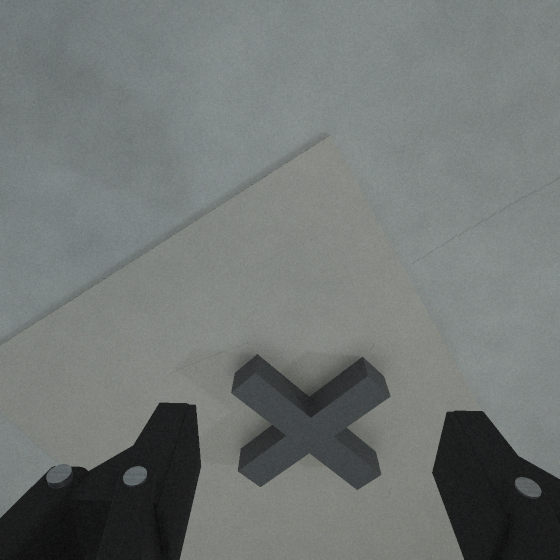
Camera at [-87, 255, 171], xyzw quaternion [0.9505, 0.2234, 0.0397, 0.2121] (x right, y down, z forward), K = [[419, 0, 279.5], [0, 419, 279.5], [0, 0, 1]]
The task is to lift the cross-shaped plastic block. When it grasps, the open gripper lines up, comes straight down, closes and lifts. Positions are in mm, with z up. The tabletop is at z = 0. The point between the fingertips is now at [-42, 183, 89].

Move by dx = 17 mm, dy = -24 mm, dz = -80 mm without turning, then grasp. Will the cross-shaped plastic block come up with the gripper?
No.

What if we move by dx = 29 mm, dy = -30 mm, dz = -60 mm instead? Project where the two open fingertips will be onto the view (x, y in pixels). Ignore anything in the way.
[264, 400] and [410, 404]

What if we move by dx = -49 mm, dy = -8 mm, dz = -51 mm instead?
[92, 298] and [266, 302]

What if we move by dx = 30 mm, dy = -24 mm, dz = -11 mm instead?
[264, 490] and [460, 496]

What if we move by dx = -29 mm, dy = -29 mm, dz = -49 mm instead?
[125, 363] and [289, 367]

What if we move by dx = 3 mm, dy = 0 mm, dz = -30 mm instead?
[225, 369] and [416, 374]

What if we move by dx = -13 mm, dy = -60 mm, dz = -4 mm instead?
[94, 535] and [290, 541]

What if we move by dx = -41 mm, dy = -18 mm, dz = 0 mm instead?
[28, 429] and [266, 435]
